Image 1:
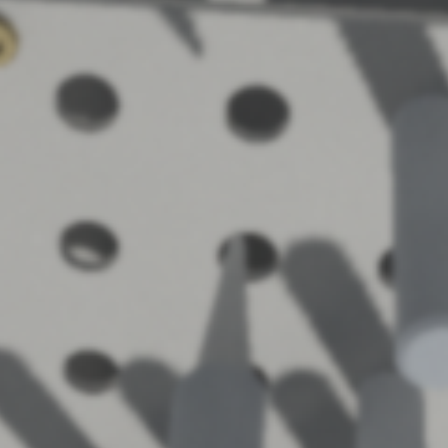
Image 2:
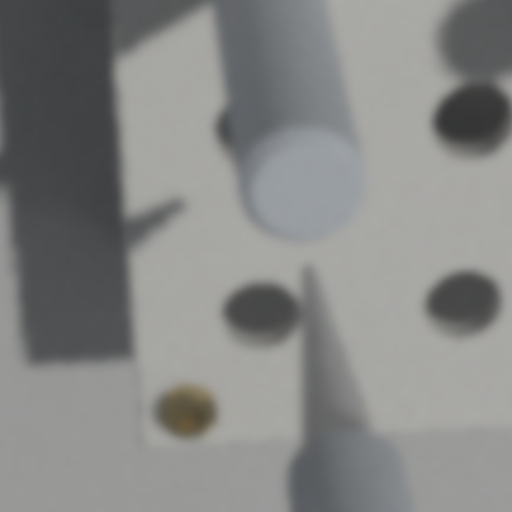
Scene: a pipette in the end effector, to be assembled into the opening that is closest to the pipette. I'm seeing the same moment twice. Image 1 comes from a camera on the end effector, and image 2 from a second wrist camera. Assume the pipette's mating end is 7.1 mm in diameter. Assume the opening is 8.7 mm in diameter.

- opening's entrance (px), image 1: [257, 114]
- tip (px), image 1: [237, 236]
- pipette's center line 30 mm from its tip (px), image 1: [221, 394]
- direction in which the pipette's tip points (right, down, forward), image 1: [0.08, -0.68, 0.72]
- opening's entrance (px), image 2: [257, 131]
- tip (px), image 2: [308, 270]
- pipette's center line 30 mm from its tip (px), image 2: [344, 470]
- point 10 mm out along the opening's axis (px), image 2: [265, 183]
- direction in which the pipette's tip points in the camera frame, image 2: [-0.11, -0.69, 0.72]
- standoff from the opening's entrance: 24 mm
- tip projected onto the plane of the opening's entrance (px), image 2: [285, 140]
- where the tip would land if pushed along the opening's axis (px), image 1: [247, 133]
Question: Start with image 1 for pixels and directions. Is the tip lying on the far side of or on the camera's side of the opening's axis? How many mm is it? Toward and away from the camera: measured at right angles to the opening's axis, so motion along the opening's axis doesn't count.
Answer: far side, 3 mm
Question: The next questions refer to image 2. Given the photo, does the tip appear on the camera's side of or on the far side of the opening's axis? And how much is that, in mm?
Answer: far side, 2 mm
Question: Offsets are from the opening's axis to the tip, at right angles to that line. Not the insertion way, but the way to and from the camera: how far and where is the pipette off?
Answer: 2 mm too far from the camera
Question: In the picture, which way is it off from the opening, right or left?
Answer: right
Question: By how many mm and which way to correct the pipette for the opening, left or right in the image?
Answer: 3 mm left
